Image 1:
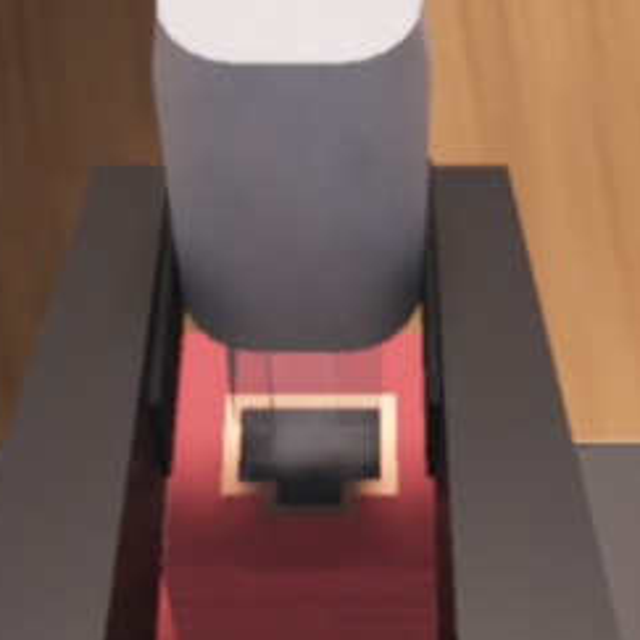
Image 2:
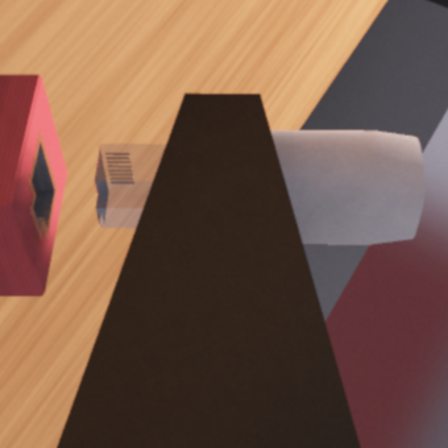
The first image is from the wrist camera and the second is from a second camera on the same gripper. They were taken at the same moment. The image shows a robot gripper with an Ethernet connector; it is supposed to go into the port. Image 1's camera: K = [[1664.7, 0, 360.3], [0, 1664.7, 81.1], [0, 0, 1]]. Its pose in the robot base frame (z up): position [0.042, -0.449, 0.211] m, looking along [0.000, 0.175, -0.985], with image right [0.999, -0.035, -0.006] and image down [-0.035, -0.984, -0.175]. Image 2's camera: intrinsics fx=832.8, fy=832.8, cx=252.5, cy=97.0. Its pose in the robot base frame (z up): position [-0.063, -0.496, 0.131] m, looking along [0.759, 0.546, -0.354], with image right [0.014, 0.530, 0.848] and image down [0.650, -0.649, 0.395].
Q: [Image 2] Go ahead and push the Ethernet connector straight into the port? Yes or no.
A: Yes. It's lined up and straight, so slide it straight in.
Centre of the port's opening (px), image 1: (310, 443)
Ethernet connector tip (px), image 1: (307, 390)
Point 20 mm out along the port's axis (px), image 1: (302, 308)
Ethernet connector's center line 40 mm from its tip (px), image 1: (292, 50)
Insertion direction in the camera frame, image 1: [0.01, 0.67, 0.74]
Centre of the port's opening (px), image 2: (43, 186)
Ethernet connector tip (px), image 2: (102, 186)
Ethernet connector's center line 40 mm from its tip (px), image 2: (377, 188)
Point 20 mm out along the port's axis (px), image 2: (181, 186)
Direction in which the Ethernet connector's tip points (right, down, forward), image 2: [-1.00, -0.01, -0.01]
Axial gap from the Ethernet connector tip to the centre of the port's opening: 8.5 mm
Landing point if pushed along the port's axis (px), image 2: (43, 186)
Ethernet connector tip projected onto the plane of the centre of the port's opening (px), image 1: (310, 443)
